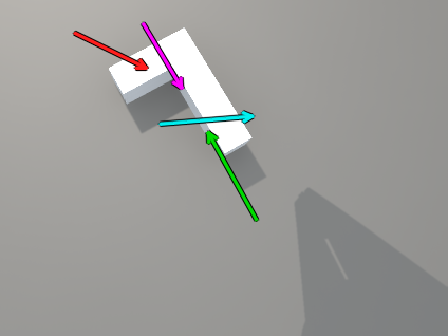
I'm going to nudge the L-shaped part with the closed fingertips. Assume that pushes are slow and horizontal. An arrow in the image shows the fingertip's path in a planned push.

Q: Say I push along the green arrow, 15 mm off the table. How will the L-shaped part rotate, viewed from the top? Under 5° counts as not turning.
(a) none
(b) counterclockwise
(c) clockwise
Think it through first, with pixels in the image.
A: The push goes from (256, 219) to (208, 132).
In the image, it goes mostly up.
The center of mass is at (184, 87).
The push's line passes through the center of mass.
Pushing up, through the center of mass, slides it with almost no turn.
Answer: a
